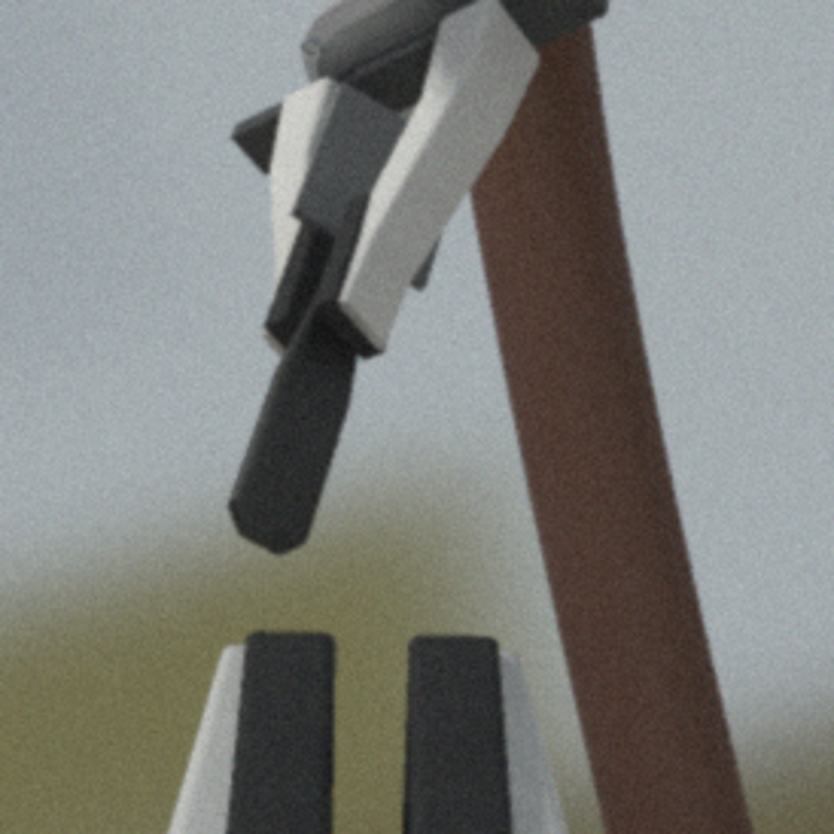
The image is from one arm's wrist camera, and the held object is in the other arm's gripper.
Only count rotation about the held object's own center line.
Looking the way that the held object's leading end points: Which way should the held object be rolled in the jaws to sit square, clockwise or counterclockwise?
counterclockwise

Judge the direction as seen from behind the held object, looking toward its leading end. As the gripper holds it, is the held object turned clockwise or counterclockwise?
clockwise
